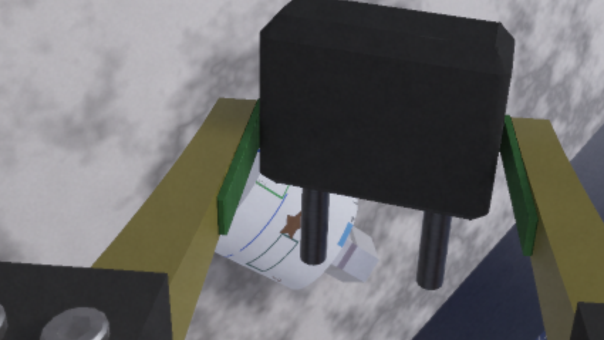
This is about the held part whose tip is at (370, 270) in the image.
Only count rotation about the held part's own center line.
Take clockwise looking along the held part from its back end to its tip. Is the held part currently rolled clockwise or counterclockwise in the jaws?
Clockwise
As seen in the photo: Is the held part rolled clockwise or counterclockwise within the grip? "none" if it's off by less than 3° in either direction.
Clockwise
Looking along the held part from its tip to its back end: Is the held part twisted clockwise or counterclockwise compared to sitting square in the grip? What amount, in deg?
Counterclockwise, 10°
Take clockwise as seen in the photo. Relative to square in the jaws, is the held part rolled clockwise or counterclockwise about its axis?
Clockwise
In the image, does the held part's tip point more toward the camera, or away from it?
Away
